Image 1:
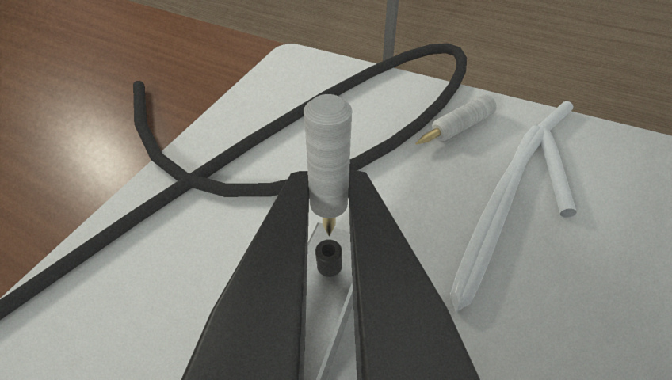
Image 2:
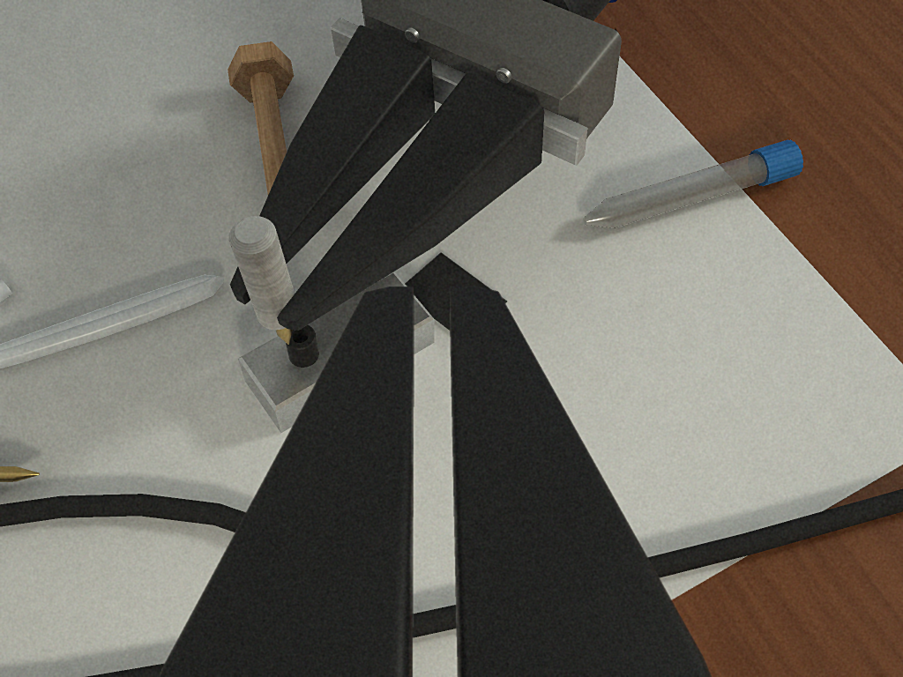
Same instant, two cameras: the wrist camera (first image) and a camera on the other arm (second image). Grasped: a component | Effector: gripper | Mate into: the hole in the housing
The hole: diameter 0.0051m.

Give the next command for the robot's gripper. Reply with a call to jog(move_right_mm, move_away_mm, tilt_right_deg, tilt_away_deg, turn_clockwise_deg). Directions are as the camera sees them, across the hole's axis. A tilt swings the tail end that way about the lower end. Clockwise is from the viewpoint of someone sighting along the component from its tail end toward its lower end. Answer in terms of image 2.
jog(3.9, 3.1, 3, 0, 0)
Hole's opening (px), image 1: (328, 250)
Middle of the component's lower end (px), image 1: (329, 235)
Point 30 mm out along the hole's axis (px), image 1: (324, 197)
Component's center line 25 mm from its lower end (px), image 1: (328, 188)
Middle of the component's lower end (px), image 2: (288, 343)
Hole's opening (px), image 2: (300, 335)
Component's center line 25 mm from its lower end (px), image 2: (273, 298)
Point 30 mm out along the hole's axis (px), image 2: (288, 279)
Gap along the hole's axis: 2 mm
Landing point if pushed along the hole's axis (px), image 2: (289, 346)
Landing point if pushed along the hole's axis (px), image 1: (329, 238)

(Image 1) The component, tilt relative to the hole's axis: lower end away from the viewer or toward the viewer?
Toward

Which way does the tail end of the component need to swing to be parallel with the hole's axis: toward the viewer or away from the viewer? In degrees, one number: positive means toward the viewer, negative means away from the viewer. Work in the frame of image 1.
2
